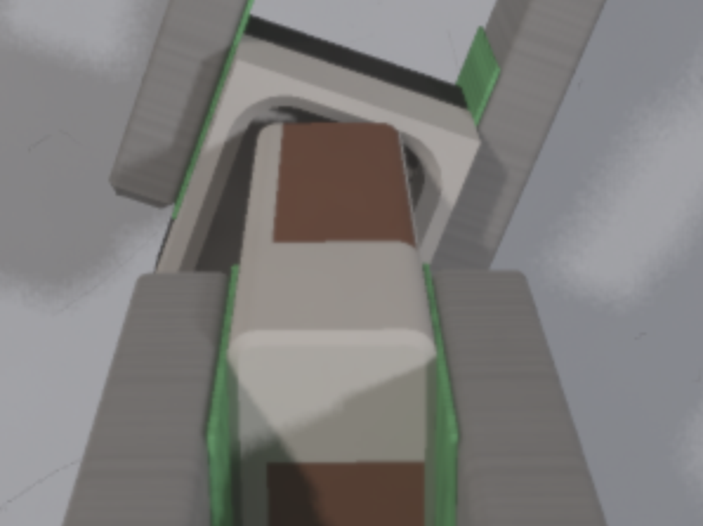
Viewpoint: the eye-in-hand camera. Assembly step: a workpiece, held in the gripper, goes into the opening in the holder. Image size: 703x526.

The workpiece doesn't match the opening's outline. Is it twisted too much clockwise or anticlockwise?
anticlockwise
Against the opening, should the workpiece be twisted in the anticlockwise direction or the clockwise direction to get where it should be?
clockwise
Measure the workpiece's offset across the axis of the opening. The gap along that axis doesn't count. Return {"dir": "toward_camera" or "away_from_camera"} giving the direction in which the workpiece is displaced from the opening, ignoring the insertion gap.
{"dir": "toward_camera"}
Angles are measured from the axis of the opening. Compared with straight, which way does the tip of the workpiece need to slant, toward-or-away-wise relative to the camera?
Toward the camera
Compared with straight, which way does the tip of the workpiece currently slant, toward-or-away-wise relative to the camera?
Away from the camera
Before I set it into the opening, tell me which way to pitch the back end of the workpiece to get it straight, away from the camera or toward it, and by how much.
Away from the camera by 1.7°
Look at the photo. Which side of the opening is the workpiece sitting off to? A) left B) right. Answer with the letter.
B
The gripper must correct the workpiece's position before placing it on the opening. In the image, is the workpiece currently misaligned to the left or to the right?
To the right
